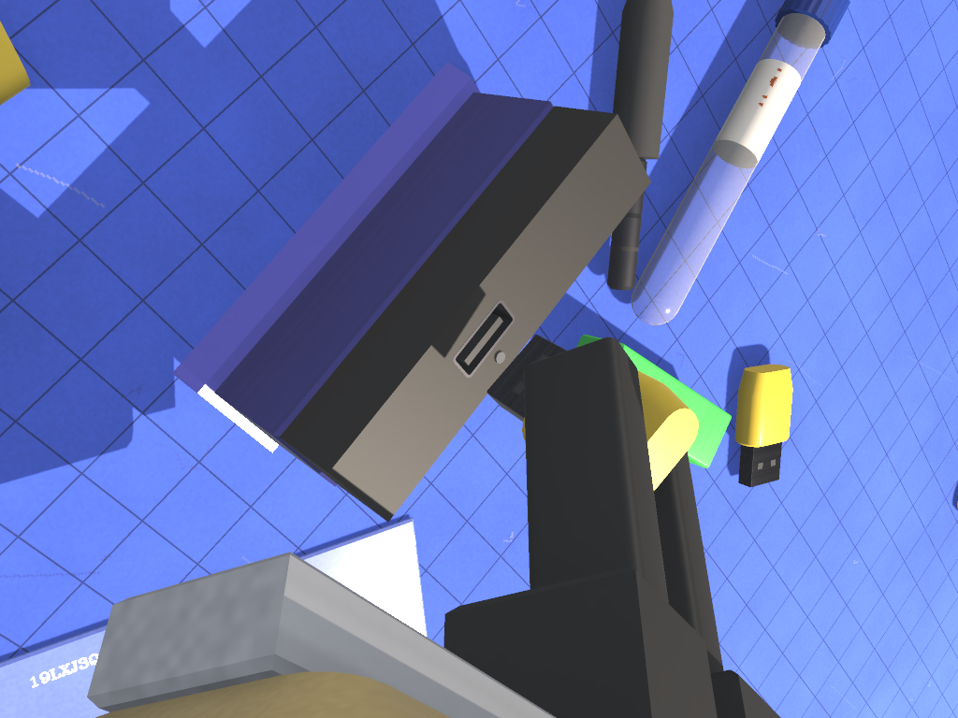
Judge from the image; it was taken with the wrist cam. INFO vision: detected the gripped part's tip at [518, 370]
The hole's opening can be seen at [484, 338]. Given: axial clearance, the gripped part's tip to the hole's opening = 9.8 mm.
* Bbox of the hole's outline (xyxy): [454, 301, 513, 375]
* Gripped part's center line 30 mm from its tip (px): [646, 448]
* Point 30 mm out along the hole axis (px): [623, 397]
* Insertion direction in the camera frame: [-0.64, -0.29, 0.71]
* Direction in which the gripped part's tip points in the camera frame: [-0.52, -0.33, 0.79]
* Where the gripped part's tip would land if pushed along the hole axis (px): [478, 352]
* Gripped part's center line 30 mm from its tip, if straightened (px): [671, 438]
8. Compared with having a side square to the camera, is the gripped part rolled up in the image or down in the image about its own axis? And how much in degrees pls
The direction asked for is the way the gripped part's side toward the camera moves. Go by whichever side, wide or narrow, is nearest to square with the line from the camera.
Up, 12°
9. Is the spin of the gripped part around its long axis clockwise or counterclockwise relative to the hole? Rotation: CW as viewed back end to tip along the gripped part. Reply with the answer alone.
Counterclockwise
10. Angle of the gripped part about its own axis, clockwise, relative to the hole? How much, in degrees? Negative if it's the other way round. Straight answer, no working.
-2
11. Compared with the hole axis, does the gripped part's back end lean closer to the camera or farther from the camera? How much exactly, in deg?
Closer, 7°
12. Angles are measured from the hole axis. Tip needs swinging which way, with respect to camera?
Toward the camera.
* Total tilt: 9°
